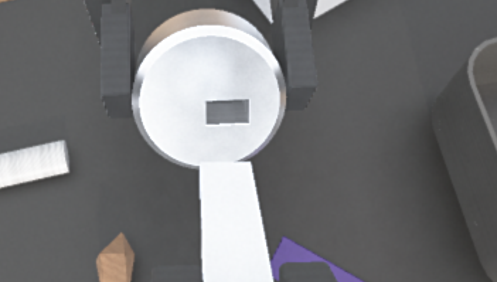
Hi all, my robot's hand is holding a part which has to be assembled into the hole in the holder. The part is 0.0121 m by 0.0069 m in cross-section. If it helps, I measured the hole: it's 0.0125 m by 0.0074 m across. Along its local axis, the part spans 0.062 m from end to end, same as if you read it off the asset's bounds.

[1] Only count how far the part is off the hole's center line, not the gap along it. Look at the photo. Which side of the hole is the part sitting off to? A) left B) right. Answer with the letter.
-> A
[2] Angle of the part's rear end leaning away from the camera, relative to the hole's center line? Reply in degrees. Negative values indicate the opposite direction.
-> -1
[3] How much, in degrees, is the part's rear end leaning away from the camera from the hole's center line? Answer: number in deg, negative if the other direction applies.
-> -1
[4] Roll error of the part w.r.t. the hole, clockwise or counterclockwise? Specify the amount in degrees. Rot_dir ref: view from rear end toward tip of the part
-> clockwise, 2 degrees
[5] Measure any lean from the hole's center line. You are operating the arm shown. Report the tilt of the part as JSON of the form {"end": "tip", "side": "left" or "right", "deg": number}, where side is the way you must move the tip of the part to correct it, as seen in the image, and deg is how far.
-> {"end": "tip", "side": "left", "deg": 2}
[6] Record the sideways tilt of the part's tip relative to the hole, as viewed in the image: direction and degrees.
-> Right, 2°
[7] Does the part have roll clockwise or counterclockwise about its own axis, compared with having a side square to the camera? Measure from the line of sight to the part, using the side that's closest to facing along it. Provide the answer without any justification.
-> clockwise
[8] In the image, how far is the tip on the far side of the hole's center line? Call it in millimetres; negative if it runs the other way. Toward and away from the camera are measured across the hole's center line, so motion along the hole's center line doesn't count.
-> 3
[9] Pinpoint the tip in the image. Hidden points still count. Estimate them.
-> (225, 174)
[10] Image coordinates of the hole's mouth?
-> (227, 112)
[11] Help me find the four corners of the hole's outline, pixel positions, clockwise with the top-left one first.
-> (205, 101), (249, 99), (249, 123), (206, 125)
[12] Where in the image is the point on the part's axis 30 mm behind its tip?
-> (232, 249)
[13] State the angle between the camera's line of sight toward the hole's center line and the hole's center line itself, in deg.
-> 24 degrees
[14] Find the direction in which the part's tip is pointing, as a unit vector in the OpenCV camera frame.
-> [-0.02, -0.28, 0.96]
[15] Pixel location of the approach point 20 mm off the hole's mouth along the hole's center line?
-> (235, 143)
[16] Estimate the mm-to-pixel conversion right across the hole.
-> 3.5
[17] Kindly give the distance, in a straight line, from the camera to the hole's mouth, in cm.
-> 17.9 cm
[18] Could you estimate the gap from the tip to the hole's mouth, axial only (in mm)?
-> 29 mm
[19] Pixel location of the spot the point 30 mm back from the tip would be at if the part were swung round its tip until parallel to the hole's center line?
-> (238, 249)
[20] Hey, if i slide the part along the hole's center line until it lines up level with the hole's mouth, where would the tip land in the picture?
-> (216, 125)
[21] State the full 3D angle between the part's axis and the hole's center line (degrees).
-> 2 degrees
